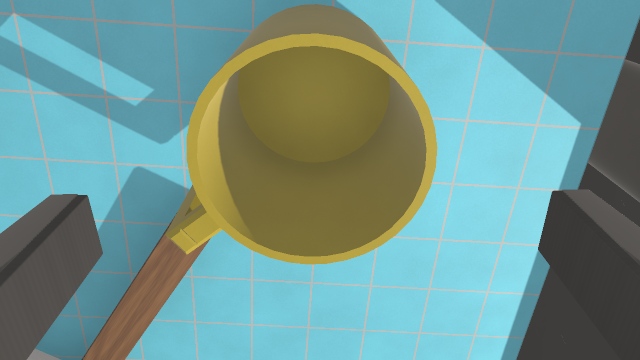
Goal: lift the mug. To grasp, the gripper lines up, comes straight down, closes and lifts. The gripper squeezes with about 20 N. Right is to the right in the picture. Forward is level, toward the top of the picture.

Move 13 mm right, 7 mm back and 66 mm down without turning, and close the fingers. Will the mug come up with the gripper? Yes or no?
No

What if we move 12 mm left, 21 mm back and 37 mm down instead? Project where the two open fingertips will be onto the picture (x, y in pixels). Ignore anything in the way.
(124, 218) and (442, 216)

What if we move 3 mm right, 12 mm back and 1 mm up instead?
(115, 271) and (545, 267)

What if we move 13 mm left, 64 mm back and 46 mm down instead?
(150, 303) and (419, 300)

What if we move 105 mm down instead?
(200, 97) and (437, 95)
